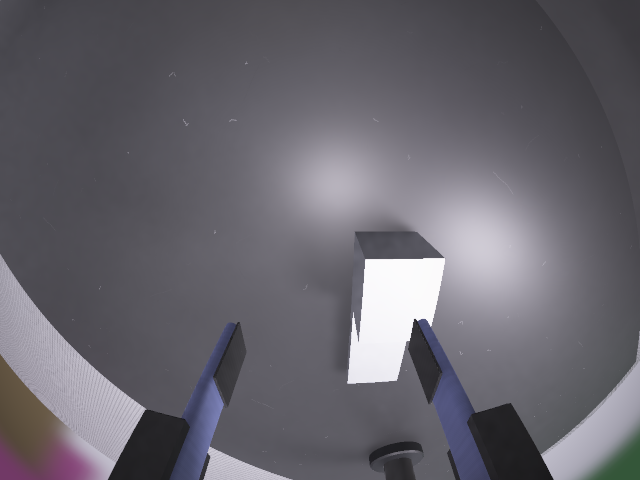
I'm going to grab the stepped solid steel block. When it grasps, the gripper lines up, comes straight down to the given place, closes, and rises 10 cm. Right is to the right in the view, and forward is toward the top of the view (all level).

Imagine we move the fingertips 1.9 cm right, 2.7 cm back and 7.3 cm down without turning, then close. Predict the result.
A finger hits the stepped solid steel block on the way in.

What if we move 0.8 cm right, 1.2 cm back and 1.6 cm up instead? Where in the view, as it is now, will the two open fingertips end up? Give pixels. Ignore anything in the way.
[255, 376] and [428, 370]

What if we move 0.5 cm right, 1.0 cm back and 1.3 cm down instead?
[260, 337] and [410, 333]

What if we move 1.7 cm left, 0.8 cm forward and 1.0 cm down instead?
[215, 312] and [376, 312]

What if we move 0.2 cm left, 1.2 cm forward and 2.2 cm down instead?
[246, 295] and [399, 292]

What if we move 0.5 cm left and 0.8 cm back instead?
[237, 347] and [399, 346]

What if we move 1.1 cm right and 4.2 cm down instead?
[277, 297] and [409, 293]

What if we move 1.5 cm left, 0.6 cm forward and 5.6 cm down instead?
[242, 278] and [368, 276]

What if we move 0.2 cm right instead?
[246, 337] and [413, 334]
